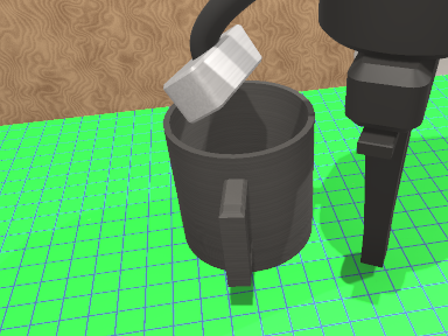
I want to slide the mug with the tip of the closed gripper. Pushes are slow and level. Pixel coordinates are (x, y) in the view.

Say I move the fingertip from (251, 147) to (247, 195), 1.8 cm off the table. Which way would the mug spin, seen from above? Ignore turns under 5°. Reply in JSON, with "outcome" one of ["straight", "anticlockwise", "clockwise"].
{"outcome": "straight"}
